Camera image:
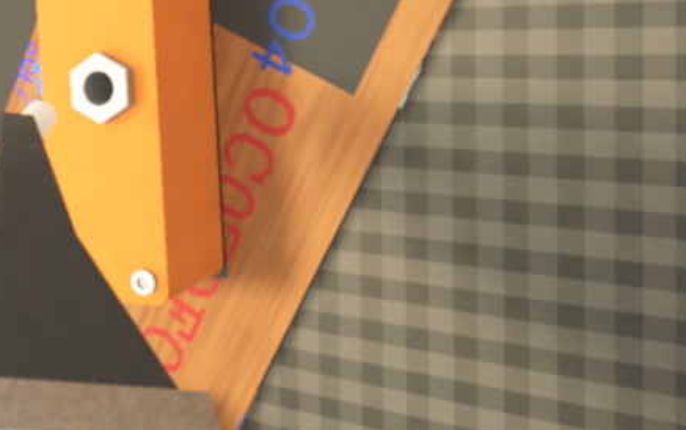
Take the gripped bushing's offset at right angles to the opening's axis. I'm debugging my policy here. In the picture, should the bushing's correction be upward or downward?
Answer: Upward
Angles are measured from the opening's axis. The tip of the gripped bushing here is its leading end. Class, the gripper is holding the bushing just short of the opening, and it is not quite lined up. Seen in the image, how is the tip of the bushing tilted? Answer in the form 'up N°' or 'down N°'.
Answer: up 20°
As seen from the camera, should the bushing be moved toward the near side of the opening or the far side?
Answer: near
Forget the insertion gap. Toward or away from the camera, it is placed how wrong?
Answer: Too far away from the camera
